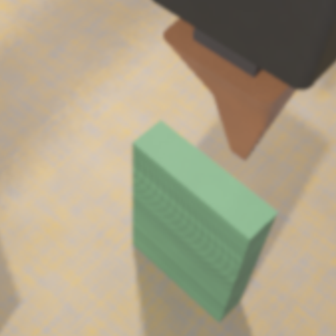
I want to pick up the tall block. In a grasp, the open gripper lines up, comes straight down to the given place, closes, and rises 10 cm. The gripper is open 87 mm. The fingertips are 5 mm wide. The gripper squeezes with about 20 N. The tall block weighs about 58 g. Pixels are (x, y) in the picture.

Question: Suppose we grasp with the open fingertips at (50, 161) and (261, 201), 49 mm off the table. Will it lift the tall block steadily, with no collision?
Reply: No.
